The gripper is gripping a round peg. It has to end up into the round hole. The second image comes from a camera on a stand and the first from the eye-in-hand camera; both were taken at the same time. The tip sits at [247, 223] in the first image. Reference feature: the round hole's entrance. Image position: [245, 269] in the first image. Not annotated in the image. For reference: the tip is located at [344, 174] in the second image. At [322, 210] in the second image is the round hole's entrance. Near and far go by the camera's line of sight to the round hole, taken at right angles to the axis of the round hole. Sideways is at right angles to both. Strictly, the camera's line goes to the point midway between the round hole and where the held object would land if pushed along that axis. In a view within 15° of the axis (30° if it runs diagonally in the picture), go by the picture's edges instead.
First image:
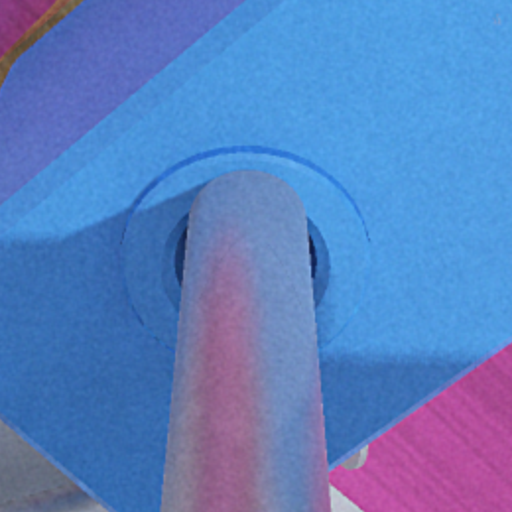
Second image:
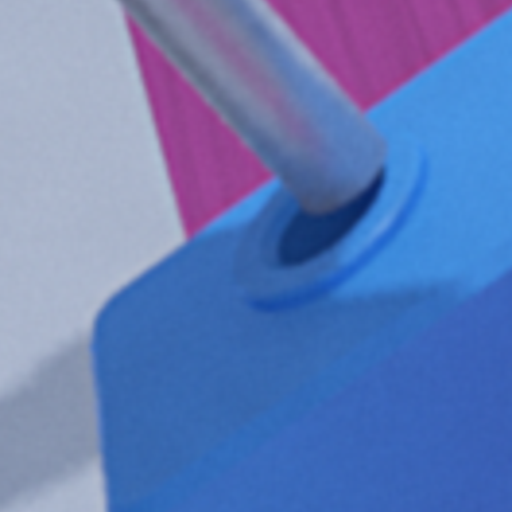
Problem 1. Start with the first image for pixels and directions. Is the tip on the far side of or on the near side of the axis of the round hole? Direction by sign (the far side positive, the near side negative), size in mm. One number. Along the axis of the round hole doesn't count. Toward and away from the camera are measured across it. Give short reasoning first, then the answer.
The first image: tip at [247, 223], round hole at [245, 269]
The second image: tip at [344, 174], round hole at [322, 210]
Let g be the gap along the axis, d the offset away from the first image's camera, and s the offset to the right in the first image
s ≈ 0.1 mm
In the first image it looks -3.3 mm out along the axis: 0.5 g + 0.87 d = -3.3
In the second image it looks 1.1 mm out along the axis: 0.9 g - 0.25 d - 0.36 s = 1.1
Solving: g = 0.2 mm, d = -3.9 mm
Final answer: -3.9
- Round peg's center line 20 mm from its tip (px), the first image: [246, 382]
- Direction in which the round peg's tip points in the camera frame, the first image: [-0.04, -0.39, 0.92]
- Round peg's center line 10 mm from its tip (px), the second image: [270, 89]
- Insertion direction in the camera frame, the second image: [0.50, 0.70, 0.51]
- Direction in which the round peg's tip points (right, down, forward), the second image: [0.50, 0.70, 0.51]
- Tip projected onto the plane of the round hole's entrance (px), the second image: [345, 175]
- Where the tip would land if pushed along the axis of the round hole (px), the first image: [247, 222]
